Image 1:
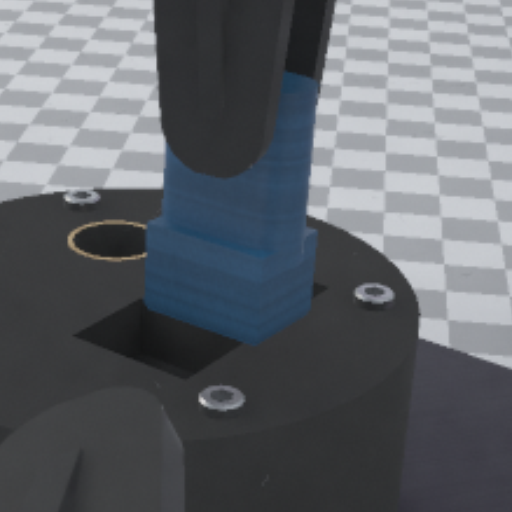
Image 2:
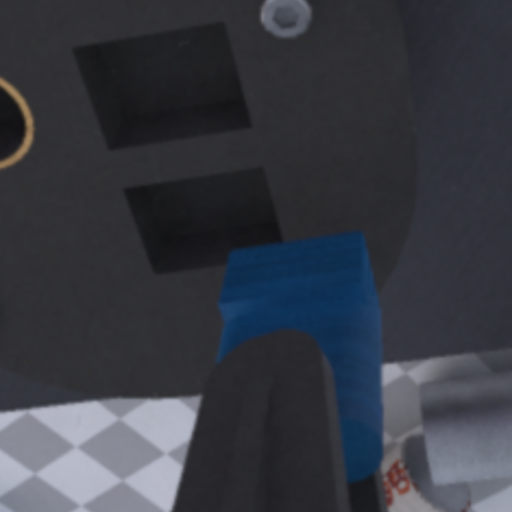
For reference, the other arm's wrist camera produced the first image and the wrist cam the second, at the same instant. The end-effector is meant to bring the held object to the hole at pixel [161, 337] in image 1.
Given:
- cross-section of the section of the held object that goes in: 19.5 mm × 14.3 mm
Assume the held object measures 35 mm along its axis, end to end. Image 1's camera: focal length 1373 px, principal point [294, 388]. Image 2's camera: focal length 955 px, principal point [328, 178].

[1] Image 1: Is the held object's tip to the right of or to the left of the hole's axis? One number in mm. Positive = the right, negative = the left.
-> 9.8
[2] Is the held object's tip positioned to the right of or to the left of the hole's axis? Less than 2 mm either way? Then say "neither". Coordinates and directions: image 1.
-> Right
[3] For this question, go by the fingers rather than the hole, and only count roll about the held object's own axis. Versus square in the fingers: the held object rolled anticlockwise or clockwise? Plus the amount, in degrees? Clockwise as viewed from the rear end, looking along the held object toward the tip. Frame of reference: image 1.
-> Clockwise, 10°
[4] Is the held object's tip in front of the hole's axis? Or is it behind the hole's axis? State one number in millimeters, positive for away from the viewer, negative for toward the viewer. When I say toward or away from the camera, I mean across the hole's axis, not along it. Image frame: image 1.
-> -13.0
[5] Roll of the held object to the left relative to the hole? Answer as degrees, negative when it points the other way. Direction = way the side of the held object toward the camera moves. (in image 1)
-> -1
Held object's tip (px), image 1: [227, 312]
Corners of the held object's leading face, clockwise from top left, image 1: [148, 308], [202, 280], [305, 315], [254, 346]
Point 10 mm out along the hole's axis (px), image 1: [162, 279]
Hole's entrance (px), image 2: [206, 222]
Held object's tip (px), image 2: [306, 278]
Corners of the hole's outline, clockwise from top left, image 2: [122, 188], [263, 166], [287, 256], [154, 275]
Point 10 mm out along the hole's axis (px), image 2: [197, 261]
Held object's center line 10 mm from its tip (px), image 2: [302, 320]
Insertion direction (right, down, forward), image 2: [0.02, -0.53, 0.85]
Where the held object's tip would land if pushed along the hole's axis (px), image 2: [310, 233]
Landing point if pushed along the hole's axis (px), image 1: [224, 379]
